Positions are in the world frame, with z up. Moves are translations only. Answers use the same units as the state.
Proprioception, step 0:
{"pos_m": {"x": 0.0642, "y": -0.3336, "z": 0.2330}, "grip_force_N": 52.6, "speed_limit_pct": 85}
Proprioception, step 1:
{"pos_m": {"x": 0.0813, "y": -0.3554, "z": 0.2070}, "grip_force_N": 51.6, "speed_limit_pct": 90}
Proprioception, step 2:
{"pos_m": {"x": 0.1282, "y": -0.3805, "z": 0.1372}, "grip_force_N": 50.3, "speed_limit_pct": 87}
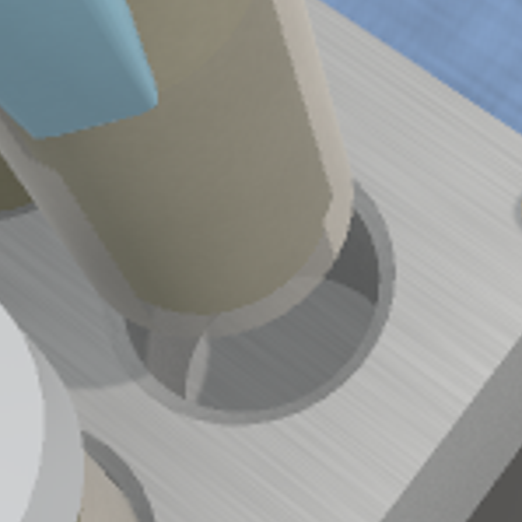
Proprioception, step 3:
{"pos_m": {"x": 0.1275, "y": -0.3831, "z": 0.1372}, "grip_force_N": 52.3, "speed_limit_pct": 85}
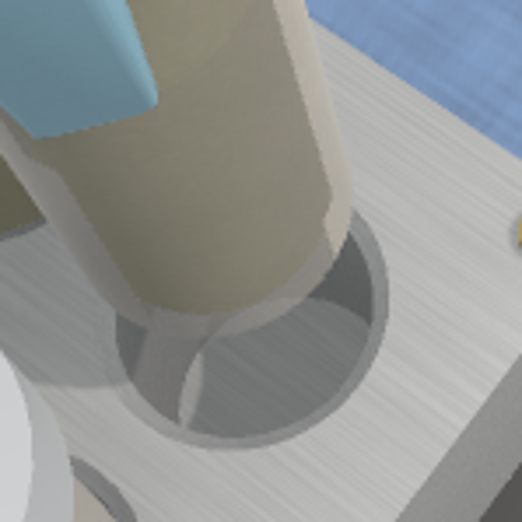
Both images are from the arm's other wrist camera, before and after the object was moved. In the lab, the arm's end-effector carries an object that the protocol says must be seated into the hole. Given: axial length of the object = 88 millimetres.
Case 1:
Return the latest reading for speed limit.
85%
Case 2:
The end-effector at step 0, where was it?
{"x": 0.0642, "y": -0.3336, "z": 0.2330}
